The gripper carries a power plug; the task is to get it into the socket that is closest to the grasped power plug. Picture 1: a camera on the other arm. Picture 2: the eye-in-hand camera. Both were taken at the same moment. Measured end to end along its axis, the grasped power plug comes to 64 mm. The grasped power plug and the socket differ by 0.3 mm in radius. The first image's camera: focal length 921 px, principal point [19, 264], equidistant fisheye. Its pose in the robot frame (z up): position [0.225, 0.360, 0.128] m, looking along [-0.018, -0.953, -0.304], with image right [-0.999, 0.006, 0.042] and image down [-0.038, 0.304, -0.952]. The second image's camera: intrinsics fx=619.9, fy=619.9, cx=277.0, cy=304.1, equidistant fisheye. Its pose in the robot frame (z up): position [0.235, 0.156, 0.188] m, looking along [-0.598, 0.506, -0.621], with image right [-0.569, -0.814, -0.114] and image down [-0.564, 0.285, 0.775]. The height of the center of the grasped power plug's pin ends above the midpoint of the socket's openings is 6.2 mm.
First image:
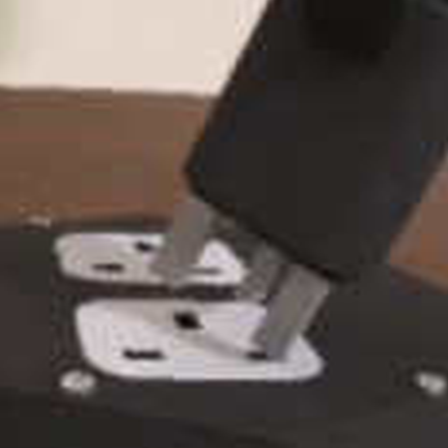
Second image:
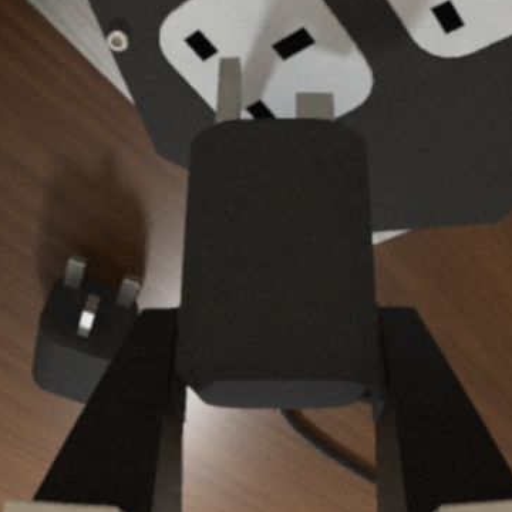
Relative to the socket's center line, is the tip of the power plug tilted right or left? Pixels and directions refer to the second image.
Left
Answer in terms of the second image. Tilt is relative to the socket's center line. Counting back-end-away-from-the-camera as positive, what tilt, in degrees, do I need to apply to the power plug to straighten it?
-20 degrees
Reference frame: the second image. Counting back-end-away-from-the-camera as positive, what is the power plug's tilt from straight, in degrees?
20 degrees
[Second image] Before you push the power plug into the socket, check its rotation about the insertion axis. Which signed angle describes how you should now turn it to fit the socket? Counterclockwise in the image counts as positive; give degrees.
+37°
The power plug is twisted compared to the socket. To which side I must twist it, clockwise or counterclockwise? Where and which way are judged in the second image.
Counterclockwise
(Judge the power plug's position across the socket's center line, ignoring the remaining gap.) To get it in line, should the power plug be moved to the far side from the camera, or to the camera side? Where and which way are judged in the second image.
To the camera side, 4.6 mm.
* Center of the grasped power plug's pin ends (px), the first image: [234, 304]
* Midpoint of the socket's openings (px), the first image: [194, 335]
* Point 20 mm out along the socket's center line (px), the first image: [206, 229]
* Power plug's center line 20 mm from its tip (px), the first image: [288, 211]
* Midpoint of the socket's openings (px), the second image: [265, 60]
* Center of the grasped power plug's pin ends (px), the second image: [279, 96]
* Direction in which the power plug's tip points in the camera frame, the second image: [0.00, -0.95, 0.30]
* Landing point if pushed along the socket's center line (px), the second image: [282, 82]
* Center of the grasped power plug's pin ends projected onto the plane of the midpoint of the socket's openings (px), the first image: [230, 336]
